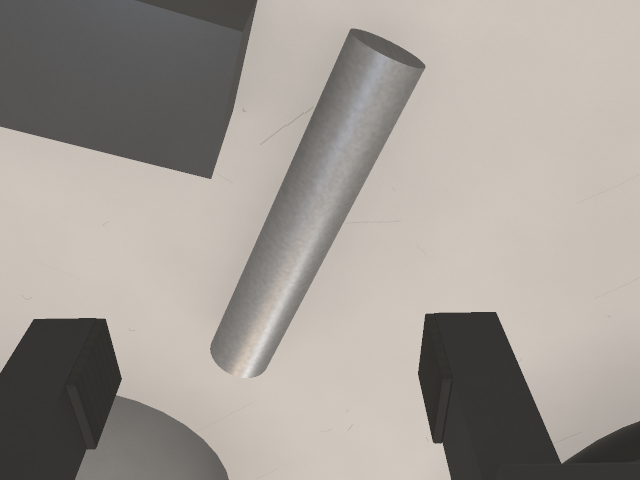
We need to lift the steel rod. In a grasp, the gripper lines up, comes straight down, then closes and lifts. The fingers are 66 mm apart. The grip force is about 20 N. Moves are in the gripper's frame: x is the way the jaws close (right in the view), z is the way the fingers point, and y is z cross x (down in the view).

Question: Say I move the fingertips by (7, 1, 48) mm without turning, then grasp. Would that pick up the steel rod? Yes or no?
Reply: No
